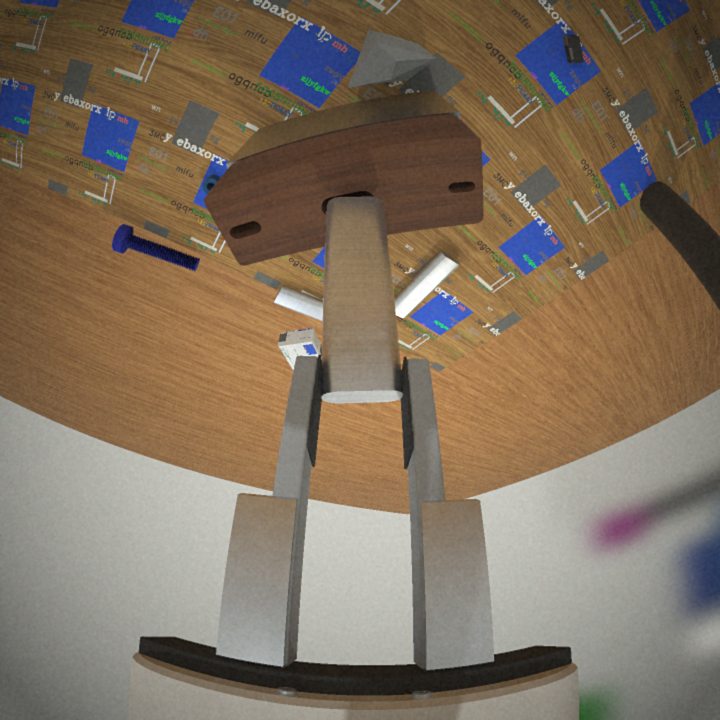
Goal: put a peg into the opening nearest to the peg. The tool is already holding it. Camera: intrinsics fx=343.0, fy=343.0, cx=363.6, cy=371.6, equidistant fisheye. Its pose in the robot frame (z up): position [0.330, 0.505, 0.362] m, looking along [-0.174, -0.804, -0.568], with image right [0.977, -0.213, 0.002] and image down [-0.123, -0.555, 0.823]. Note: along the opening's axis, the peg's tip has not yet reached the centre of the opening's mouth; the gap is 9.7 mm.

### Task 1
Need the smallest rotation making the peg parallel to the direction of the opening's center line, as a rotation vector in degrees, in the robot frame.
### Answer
[-11, 0, 0]

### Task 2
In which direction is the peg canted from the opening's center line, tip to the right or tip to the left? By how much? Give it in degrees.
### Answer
2.9° left

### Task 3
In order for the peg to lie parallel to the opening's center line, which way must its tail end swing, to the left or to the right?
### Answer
left

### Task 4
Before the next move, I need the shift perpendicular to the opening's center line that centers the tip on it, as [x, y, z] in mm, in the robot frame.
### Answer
[-5.6, -2.3, 0.0]

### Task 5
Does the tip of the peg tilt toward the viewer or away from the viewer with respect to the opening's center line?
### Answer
toward

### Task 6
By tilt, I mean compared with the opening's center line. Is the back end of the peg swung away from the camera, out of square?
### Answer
Yes

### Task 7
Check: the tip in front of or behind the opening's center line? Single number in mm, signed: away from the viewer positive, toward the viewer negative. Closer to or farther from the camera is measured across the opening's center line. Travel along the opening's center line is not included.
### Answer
-3.8

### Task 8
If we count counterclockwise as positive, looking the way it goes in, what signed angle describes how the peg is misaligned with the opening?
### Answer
-13.5°

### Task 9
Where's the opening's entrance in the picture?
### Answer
(347, 204)

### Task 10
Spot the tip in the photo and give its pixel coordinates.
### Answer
(355, 206)

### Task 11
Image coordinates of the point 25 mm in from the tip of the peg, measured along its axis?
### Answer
(356, 233)

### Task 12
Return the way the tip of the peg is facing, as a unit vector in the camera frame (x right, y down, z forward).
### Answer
[-0.04, -0.92, 0.40]

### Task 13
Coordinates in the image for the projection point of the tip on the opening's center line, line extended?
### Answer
(347, 211)

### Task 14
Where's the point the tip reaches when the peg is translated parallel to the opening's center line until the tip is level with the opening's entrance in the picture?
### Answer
(355, 199)
